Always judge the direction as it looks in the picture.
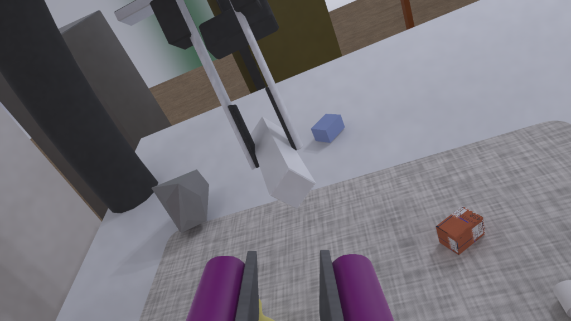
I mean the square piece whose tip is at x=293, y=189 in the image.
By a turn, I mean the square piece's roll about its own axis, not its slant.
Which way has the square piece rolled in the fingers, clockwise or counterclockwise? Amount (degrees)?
30° counterclockwise
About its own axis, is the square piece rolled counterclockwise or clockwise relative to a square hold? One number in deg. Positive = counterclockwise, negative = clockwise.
30
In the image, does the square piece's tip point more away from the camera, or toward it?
toward
